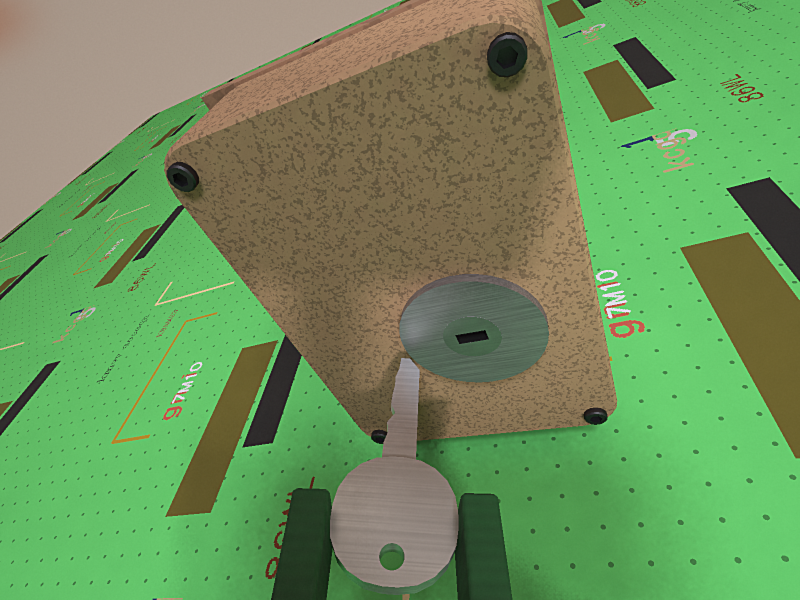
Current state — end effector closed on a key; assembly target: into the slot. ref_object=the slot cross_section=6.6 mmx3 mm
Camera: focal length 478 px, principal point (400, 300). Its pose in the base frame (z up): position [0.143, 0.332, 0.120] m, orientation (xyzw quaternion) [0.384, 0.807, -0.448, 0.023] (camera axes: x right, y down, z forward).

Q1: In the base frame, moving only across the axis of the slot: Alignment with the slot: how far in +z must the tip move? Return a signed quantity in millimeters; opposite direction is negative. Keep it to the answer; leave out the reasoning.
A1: 1.8
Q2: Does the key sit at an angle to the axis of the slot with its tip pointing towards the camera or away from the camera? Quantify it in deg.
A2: 1° away
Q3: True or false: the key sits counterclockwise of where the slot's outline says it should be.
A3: False.
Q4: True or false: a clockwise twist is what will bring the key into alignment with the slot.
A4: False
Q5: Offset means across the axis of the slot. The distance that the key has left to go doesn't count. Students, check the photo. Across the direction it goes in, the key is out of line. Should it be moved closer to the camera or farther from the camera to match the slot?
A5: Closer
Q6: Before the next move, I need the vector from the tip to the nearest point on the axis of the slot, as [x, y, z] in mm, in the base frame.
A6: [-10.3, 11.9, 1.8]
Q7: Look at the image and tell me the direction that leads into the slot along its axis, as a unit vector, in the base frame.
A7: [-0.76, -0.65, 0.00]
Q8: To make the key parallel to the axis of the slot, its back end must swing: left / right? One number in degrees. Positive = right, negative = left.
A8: -5
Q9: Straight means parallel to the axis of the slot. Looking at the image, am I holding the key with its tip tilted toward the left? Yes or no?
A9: Yes
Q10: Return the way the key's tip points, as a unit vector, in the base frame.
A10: [-0.70, -0.71, 0.02]
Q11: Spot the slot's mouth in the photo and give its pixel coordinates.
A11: (472, 337)
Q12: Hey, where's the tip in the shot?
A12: (405, 362)
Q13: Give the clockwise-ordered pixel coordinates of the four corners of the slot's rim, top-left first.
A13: (455, 335), (485, 329), (489, 339), (459, 344)
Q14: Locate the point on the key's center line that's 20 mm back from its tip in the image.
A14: (399, 443)
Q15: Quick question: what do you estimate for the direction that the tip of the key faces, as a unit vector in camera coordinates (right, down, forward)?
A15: [0.06, -0.68, 0.73]
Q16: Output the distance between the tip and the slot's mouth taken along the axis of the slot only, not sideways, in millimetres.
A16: 2.5
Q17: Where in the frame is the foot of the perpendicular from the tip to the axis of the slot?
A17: (471, 345)
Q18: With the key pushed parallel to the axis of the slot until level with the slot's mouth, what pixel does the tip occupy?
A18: (406, 353)
